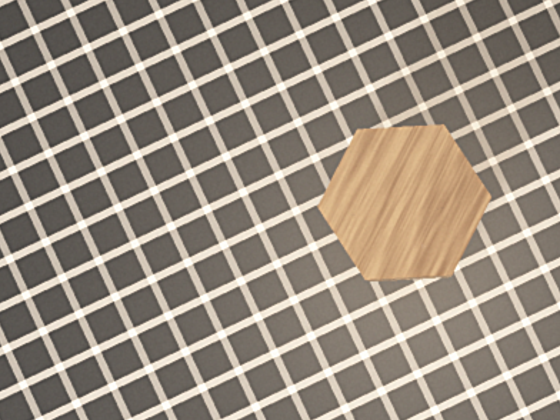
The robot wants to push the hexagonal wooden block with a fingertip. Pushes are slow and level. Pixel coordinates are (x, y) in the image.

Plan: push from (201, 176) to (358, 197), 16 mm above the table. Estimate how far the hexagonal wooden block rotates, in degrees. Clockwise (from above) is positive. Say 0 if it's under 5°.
0
